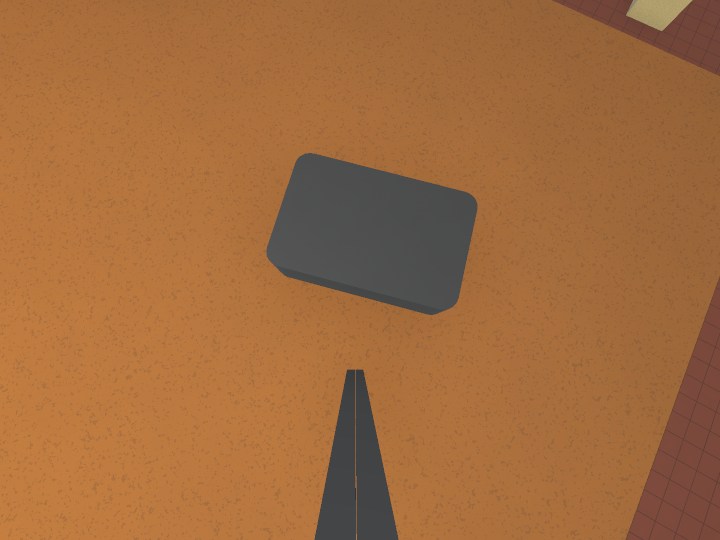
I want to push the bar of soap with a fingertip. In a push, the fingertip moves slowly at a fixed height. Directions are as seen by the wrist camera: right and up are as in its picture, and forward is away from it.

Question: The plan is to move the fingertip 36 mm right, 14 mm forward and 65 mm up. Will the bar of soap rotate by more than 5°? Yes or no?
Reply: Yes
